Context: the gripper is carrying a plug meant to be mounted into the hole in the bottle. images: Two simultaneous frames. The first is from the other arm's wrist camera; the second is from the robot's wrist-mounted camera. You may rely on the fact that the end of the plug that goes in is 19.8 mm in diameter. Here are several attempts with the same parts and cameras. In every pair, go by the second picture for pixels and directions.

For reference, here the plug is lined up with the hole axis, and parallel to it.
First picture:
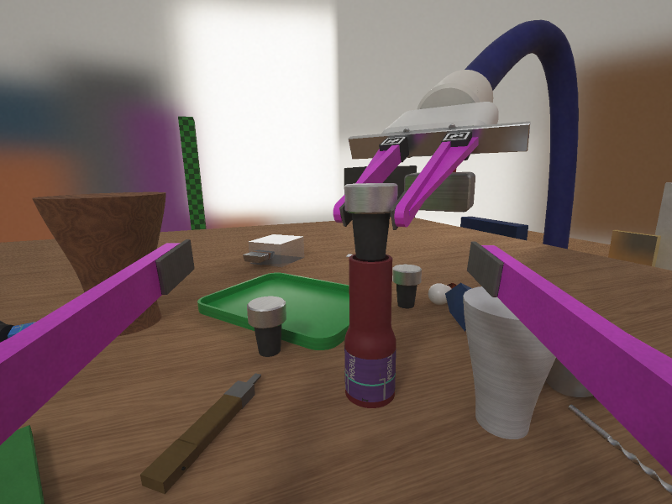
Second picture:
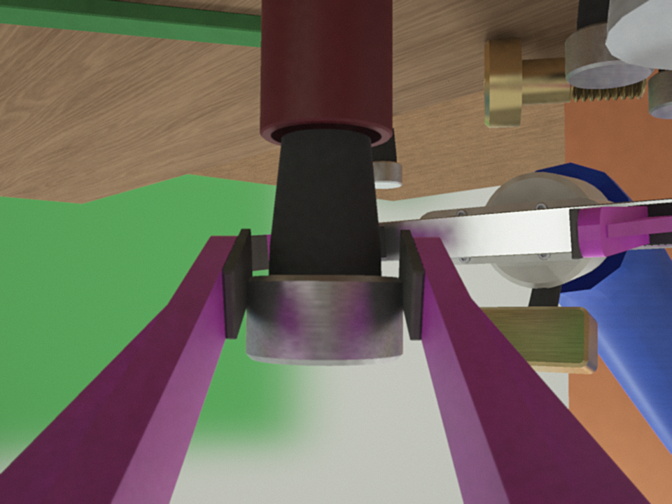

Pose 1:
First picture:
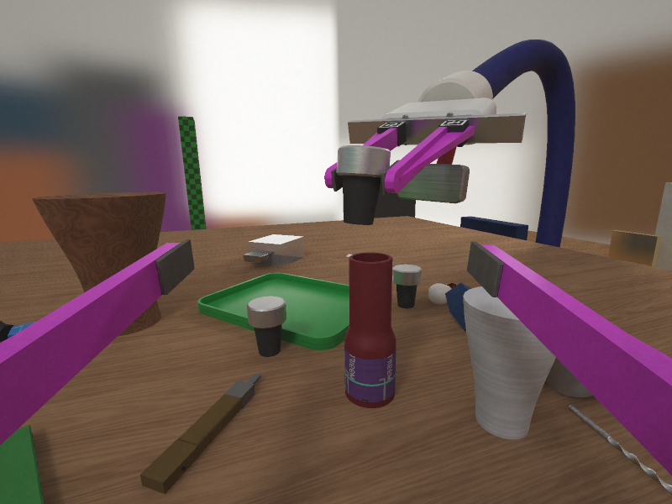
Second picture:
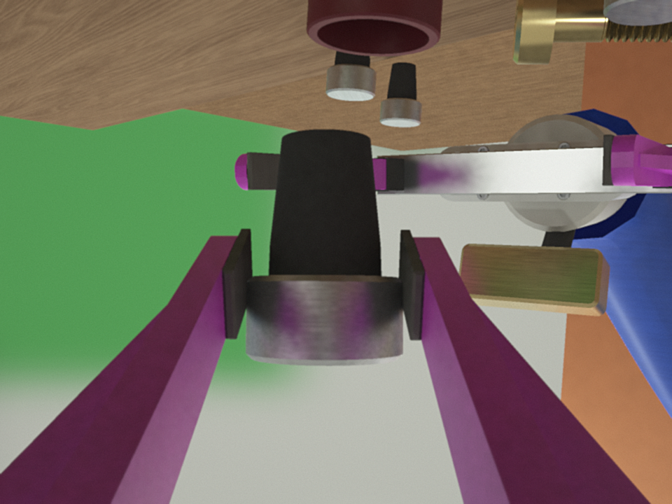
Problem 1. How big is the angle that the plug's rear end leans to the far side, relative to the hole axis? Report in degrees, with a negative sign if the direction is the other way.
-4
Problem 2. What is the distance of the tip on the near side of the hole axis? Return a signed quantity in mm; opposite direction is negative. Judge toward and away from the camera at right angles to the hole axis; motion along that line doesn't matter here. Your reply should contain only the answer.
-0.7
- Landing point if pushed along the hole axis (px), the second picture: (332, 36)
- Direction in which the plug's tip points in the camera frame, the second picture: [0.01, -1.00, 0.06]

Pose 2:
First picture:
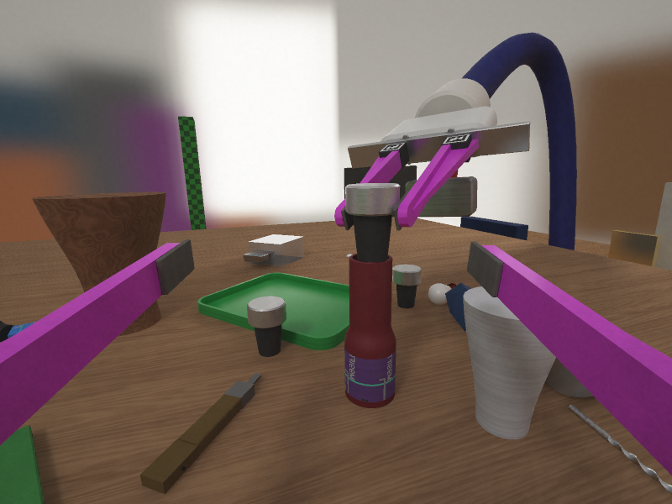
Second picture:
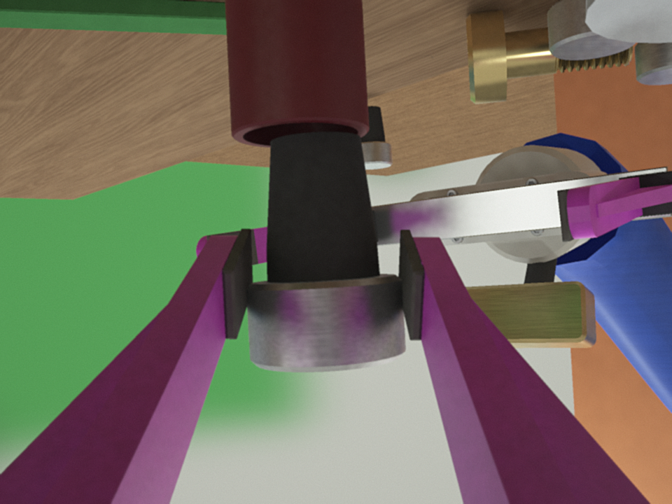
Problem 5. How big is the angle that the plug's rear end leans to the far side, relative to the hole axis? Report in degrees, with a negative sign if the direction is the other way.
2
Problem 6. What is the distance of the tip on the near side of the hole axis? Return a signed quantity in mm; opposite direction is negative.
-2.8
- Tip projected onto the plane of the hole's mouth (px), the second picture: (315, 138)
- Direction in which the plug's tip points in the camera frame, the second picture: [-0.06, -1.00, 0.00]

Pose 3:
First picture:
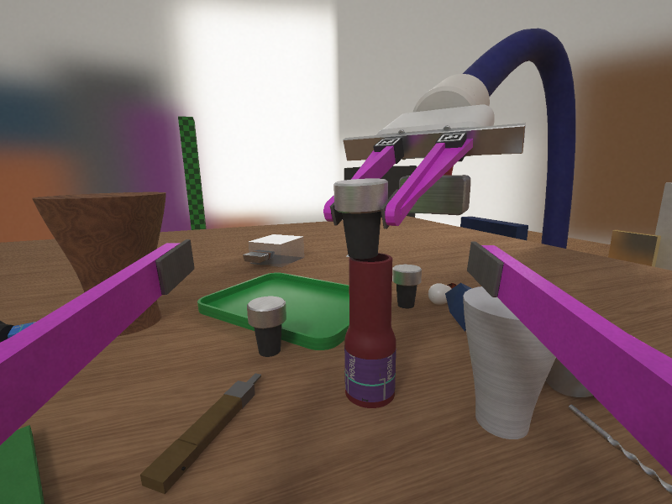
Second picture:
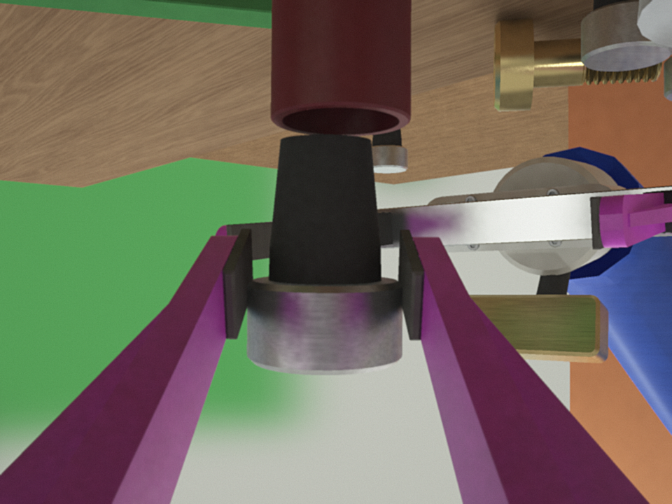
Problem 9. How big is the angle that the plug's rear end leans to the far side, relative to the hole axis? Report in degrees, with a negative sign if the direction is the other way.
4
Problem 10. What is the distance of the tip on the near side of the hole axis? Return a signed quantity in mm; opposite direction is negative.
-4.2
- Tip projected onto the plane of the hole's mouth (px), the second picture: (326, 127)
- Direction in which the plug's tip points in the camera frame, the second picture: [0.01, -1.00, -0.04]
